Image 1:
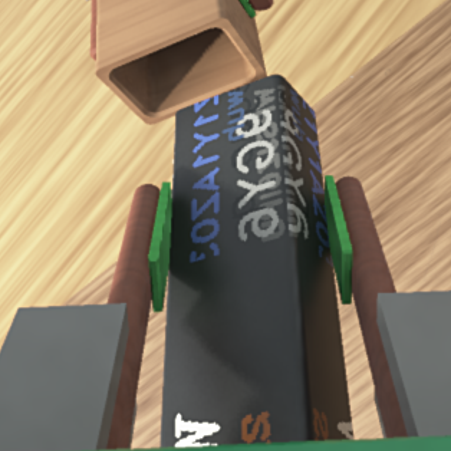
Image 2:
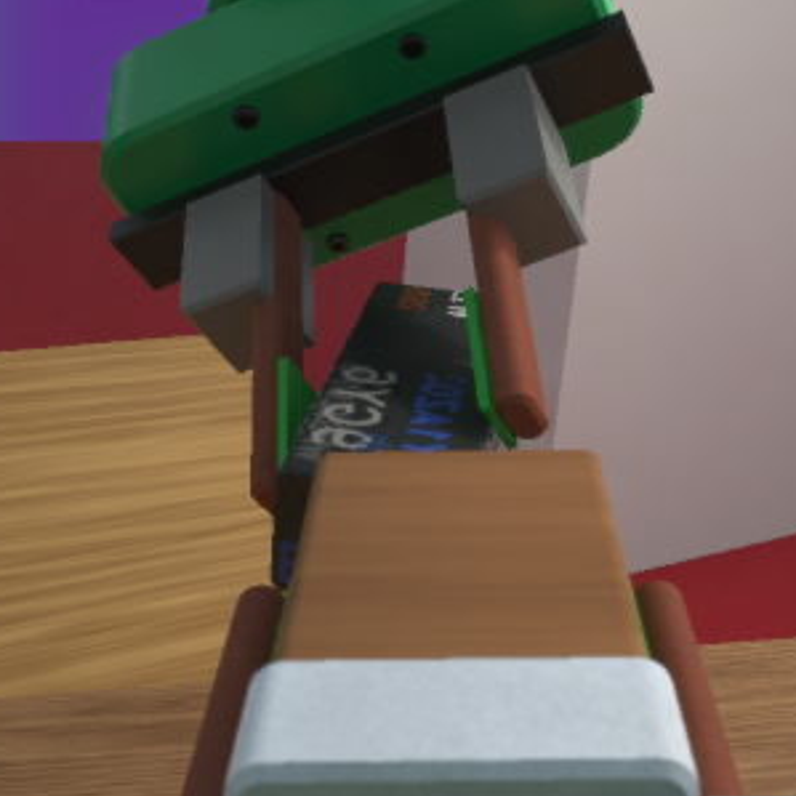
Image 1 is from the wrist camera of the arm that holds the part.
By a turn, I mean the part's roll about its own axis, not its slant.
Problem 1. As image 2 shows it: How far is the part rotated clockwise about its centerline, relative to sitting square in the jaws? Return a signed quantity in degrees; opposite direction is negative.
29

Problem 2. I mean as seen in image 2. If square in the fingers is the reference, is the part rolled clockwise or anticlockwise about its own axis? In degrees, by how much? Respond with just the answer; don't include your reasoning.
clockwise, 29°
